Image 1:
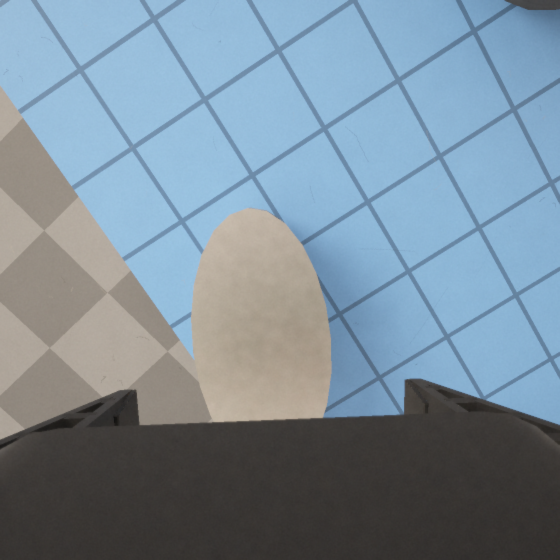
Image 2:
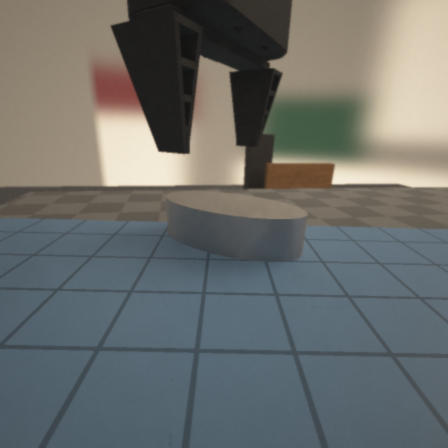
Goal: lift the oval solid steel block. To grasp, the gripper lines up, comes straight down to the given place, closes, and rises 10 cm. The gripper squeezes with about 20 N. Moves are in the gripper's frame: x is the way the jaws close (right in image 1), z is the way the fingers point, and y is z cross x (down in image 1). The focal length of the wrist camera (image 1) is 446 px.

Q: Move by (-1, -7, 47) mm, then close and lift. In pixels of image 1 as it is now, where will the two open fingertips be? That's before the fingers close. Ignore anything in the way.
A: (167, 345) and (366, 338)

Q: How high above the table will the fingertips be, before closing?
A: 16 mm

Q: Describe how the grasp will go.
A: It's held firmly, and lifts cleanly.

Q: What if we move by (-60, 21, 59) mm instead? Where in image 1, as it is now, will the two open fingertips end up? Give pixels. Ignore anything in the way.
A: (43, 402) and (228, 394)

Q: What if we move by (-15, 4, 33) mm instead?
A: (123, 387) and (337, 378)
